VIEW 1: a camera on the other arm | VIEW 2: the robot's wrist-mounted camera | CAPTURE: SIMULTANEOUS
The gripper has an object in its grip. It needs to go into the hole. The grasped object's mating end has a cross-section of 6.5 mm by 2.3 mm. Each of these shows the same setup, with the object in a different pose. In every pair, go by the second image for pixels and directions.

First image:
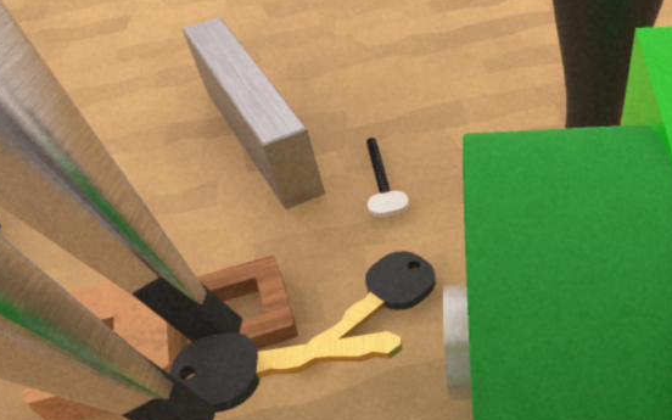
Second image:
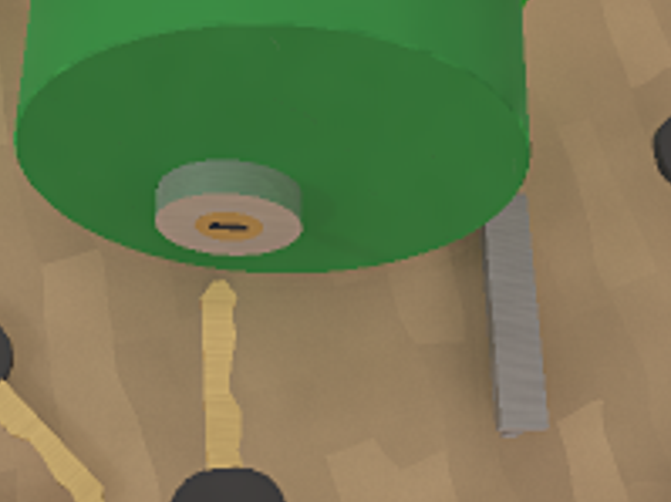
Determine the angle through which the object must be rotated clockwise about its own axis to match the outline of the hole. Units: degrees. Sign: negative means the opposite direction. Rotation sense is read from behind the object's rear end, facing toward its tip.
2
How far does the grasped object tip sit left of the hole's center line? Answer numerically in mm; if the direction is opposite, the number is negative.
1.3
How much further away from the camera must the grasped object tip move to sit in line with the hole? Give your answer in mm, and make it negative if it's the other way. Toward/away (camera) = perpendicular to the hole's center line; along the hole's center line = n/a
-0.6
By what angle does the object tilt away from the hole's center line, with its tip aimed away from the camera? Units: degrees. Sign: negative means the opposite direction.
-4
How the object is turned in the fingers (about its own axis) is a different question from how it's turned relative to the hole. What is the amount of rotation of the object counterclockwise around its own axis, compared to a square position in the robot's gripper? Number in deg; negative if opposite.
-8
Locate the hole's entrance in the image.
[228, 226]

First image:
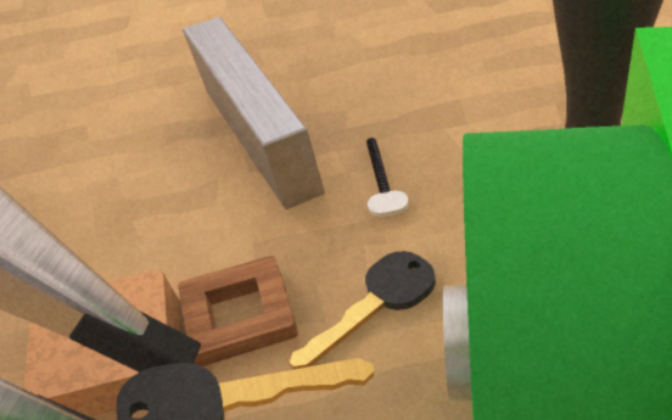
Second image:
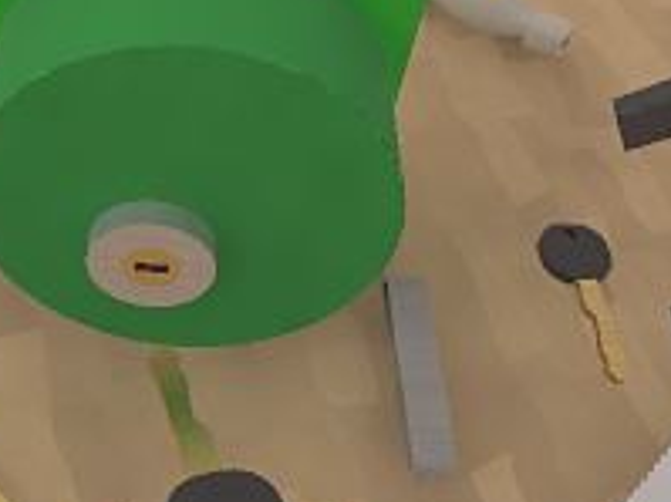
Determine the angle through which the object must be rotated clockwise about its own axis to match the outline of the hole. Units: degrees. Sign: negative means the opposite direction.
-2
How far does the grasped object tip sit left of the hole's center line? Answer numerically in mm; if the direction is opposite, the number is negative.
-3.1
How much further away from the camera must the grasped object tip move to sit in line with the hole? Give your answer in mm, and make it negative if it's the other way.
-4.7
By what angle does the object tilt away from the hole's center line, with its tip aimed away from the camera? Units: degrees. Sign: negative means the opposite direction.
12
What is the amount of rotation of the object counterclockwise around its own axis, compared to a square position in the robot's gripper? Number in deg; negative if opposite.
-9
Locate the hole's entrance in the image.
[151, 267]
